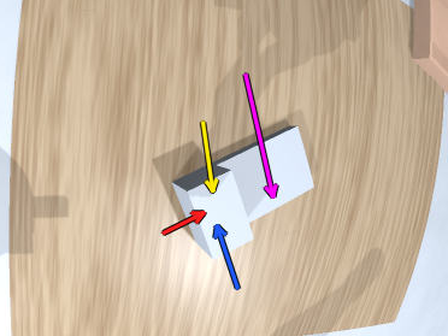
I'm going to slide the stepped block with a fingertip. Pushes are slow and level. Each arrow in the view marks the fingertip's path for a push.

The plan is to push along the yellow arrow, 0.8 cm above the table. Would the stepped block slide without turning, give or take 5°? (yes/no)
no

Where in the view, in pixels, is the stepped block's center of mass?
(236, 194)

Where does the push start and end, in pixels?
From (203, 122) to (212, 190)
